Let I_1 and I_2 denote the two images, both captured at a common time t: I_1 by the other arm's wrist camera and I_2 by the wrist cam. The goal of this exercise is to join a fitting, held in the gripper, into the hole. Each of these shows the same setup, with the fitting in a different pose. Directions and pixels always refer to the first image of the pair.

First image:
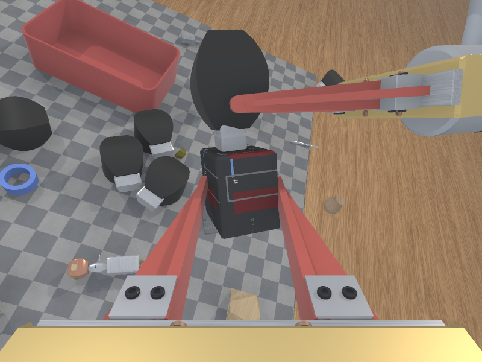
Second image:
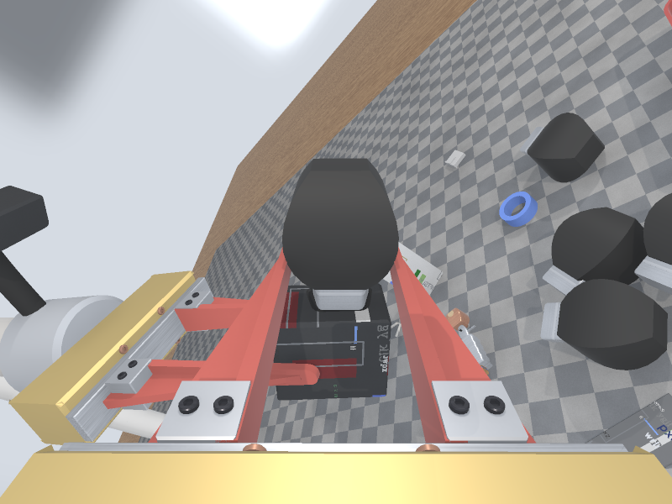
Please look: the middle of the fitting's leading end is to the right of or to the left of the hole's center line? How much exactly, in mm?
right, 2.1 mm
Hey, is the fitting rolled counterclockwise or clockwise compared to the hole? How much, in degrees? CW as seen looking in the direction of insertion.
clockwise, 3°
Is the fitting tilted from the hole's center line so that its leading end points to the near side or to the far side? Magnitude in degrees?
0°
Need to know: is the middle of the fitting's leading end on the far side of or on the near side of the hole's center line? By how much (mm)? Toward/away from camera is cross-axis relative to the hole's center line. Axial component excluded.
far side, 0.8 mm
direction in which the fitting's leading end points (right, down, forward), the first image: [0.07, 0.97, 0.22]

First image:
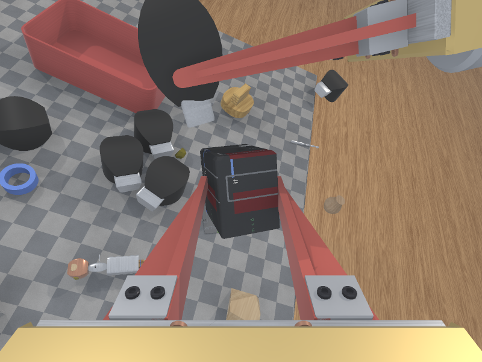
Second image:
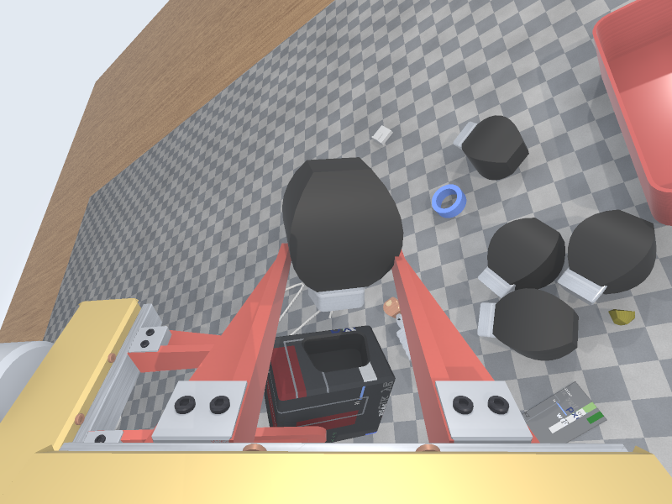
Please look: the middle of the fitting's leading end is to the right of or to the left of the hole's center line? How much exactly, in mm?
left, 15.5 mm
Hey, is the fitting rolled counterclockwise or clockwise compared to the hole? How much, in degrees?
clockwise, 6°
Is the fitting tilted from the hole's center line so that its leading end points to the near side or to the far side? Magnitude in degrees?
far side, 7°
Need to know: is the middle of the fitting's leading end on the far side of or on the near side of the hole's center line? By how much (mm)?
near side, 1.0 mm
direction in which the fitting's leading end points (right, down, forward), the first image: [0.22, 0.91, 0.35]

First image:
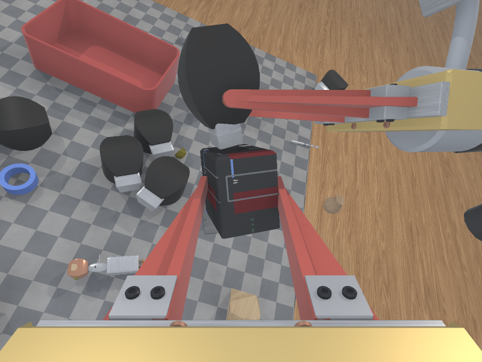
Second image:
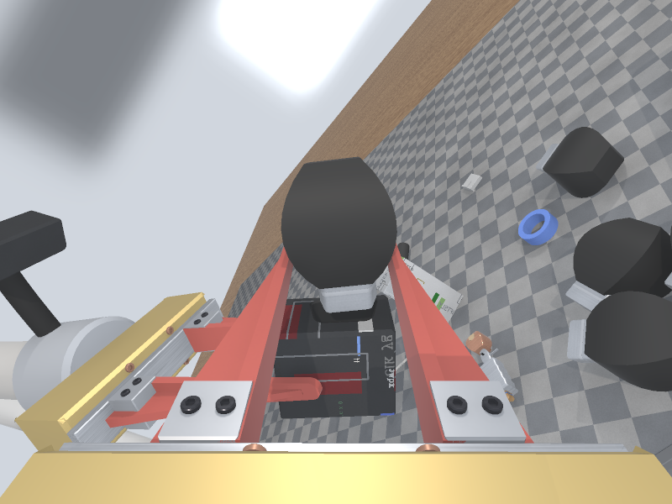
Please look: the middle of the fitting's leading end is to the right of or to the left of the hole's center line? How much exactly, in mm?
0.0 mm
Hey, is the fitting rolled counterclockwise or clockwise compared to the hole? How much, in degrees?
0°
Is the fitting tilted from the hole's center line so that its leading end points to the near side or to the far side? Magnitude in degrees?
far side, 5°
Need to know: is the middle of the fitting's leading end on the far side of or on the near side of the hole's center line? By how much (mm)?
far side, 2.8 mm
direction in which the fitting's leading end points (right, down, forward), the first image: [0.17, 0.94, 0.31]
